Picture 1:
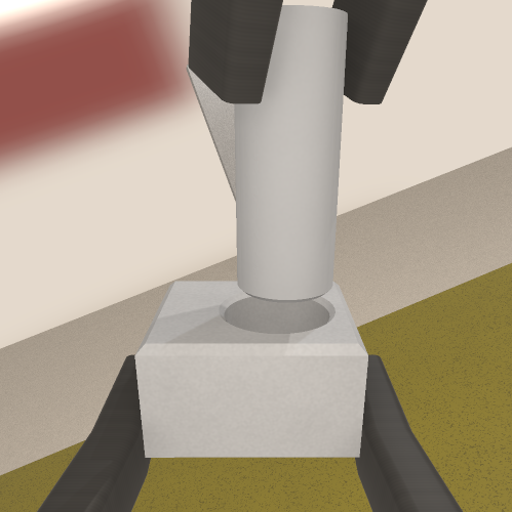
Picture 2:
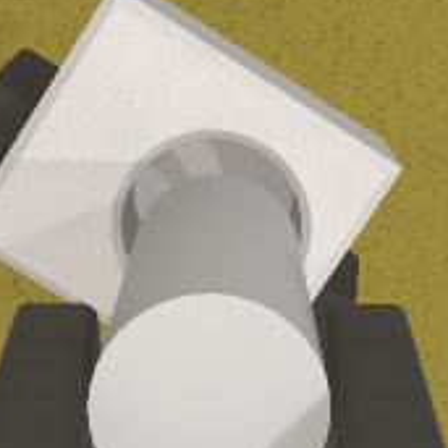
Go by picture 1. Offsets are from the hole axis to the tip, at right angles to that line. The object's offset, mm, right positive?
1.7 mm
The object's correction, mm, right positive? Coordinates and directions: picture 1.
-1.7 mm
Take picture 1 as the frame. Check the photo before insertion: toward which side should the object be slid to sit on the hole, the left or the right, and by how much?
The left, 1.7 mm
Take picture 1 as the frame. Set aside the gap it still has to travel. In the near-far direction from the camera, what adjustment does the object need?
Move it farther from the camera.
